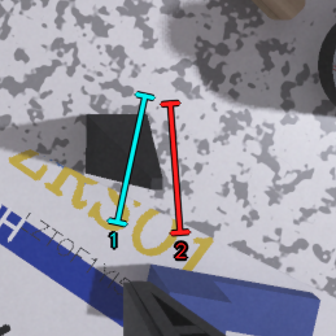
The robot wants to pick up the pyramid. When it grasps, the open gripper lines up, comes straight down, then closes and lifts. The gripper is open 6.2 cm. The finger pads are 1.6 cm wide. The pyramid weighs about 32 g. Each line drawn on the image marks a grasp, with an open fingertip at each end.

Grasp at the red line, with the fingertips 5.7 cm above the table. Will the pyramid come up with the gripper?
No
